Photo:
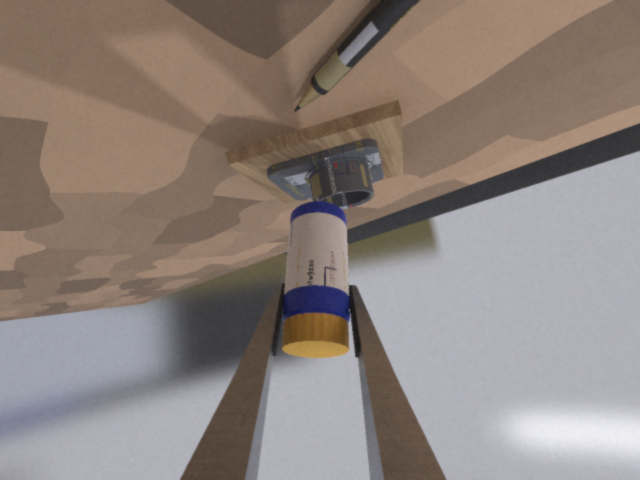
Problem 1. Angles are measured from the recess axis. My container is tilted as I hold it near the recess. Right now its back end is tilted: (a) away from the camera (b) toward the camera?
b
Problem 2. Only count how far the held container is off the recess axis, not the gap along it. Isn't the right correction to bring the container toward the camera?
No
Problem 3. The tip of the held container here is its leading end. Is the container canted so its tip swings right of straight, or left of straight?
Right
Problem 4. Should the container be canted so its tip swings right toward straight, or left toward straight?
Left
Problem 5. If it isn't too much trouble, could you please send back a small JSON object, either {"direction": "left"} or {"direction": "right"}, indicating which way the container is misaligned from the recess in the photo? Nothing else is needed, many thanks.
{"direction": "left"}
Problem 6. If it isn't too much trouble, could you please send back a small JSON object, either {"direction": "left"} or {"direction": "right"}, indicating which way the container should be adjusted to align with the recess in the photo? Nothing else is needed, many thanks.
{"direction": "right"}
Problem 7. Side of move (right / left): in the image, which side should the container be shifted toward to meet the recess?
Right
